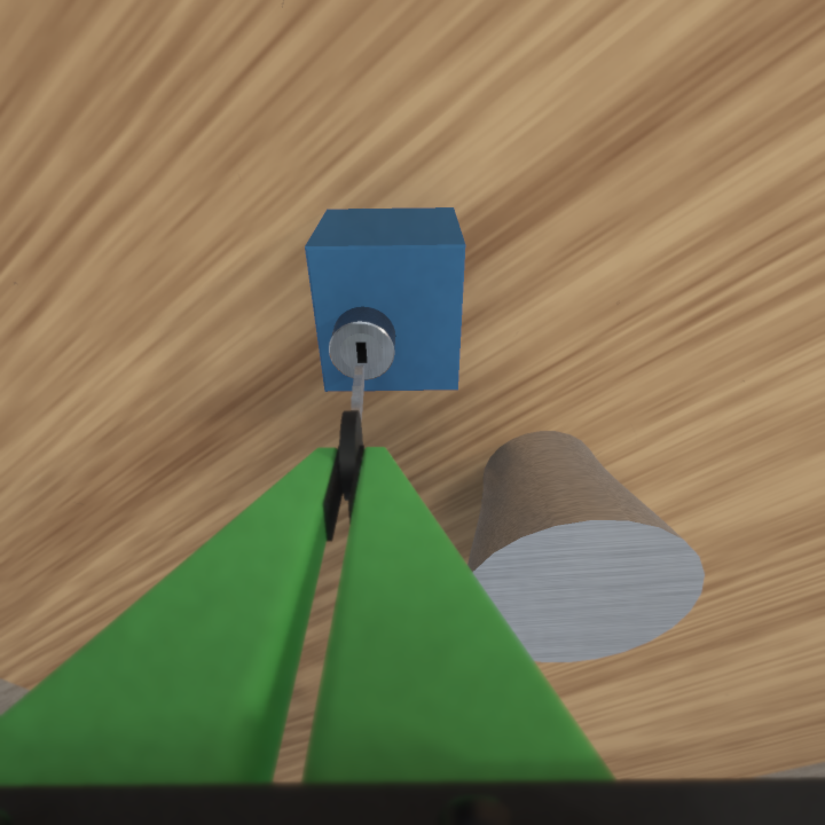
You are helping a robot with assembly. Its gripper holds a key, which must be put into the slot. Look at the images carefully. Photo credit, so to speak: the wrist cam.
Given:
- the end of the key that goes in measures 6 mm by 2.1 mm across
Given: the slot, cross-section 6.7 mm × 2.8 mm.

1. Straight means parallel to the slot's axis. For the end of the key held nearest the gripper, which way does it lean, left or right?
right
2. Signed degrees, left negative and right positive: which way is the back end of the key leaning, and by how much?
+3°
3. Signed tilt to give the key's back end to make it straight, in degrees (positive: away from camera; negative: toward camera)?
-4°
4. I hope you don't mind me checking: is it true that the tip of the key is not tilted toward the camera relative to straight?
No
